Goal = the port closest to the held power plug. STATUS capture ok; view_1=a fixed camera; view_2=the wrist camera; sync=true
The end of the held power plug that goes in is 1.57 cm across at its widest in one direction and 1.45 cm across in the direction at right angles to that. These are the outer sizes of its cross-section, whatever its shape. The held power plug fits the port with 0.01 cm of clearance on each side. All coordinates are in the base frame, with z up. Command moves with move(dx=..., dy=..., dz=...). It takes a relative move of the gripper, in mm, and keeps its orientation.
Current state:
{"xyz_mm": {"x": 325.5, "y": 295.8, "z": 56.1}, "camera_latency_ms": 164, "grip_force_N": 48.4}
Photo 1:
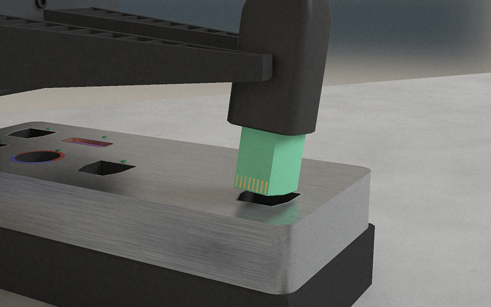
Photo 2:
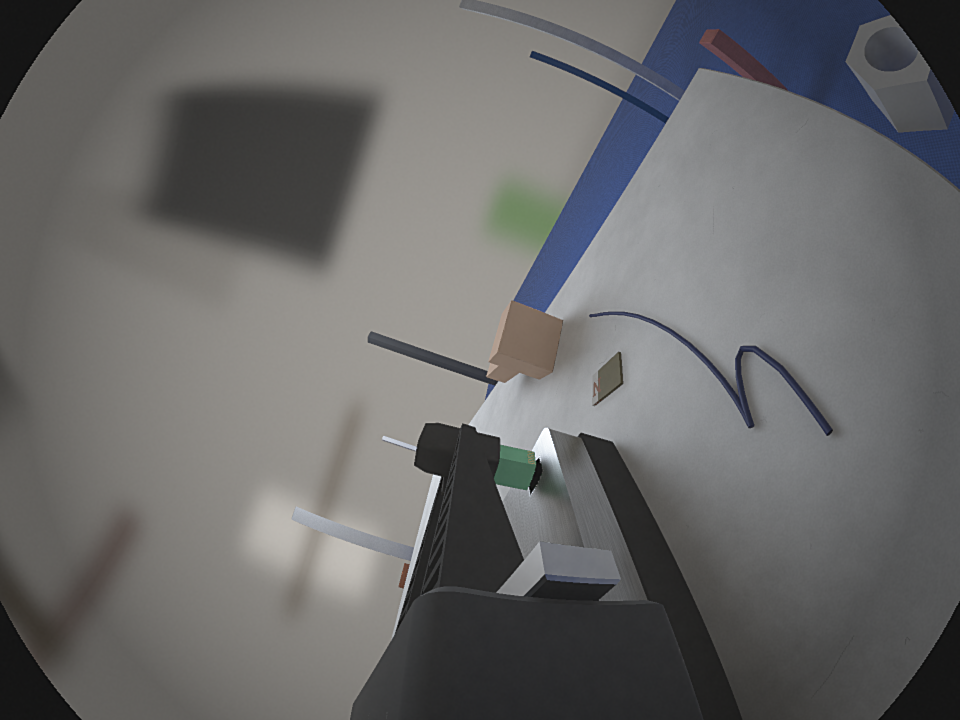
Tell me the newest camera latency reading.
164 ms

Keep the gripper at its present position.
move(dx=0.0, dy=0.0, dz=0.0)
